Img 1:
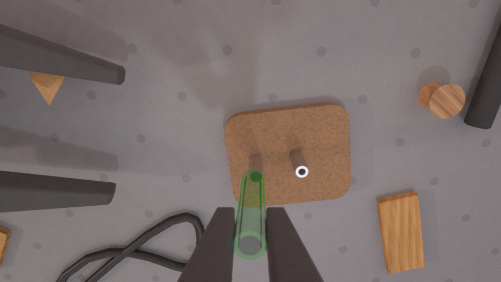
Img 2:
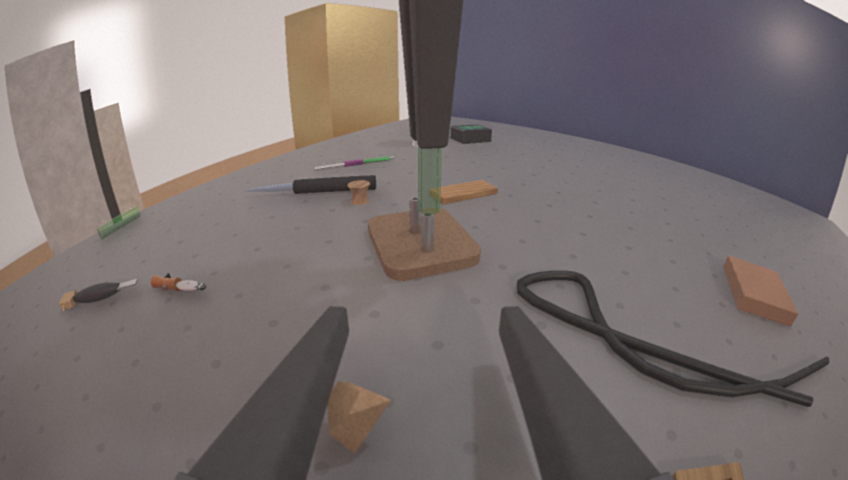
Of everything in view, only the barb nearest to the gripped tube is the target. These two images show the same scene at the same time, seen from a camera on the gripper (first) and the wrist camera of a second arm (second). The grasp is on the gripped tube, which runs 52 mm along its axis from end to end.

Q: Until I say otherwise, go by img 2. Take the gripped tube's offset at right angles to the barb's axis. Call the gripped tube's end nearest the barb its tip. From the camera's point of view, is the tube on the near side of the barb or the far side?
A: The near side.
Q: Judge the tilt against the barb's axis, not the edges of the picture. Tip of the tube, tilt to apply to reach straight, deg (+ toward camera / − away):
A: 2°
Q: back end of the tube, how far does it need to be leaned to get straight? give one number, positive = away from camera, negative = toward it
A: +2°
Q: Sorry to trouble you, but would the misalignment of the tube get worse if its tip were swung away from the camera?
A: Yes
